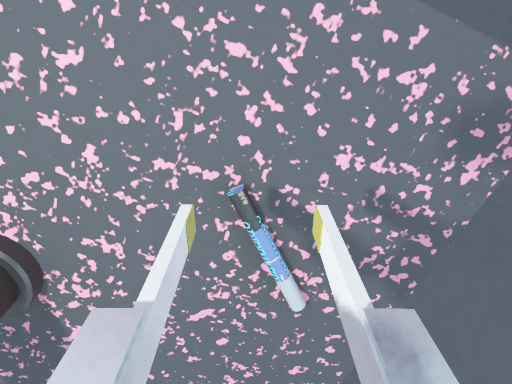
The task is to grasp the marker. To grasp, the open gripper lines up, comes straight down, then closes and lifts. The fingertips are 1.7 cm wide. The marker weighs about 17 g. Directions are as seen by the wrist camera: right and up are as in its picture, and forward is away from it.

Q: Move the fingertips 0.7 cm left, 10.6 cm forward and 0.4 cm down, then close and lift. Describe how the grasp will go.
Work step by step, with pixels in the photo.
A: Open fingertips: (211, 212) and (283, 212)
Their height above the table: 0.7 cm
Way in: clear.
The fingers overlap it by 1.0 cm from their tips.
Width at the pads: 2.5 cm
Once gripped, the pads press on it head-on.
Weight: about 17 g
Center of mass: (270, 252), 4.6 cm horizontally from the middle of where it's gripped
The pads can hold that.
Answer: It's held firmly, and lifts cleanly.
